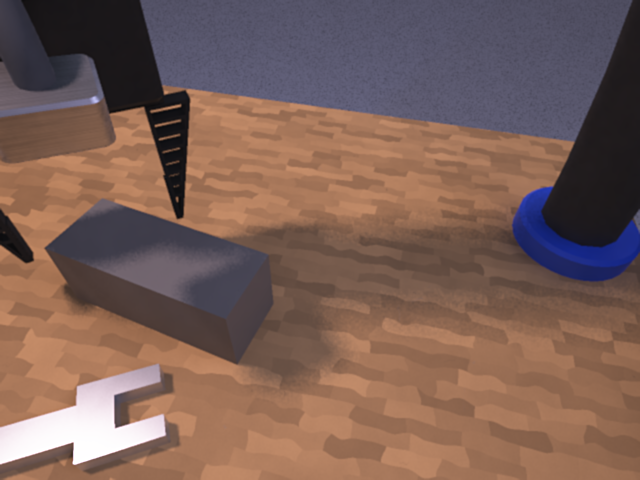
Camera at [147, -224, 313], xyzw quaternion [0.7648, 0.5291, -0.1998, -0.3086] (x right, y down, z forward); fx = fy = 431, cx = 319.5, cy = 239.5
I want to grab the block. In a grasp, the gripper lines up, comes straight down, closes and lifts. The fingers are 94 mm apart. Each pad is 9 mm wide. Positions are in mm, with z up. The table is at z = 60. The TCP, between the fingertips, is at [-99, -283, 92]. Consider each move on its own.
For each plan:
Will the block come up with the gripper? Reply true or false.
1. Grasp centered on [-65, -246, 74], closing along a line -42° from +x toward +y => true
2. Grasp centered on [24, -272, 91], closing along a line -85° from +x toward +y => false
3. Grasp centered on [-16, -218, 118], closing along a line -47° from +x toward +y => false
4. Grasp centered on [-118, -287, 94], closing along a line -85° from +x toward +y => false
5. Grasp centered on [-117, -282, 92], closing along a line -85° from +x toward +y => false
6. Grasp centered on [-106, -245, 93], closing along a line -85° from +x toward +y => false
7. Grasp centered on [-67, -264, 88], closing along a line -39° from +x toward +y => true
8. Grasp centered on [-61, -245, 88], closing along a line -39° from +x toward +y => true
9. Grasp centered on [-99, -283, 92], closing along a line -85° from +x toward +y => false
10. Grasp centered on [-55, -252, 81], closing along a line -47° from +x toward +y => true
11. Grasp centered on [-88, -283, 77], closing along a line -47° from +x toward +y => true
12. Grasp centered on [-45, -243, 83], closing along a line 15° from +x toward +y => false
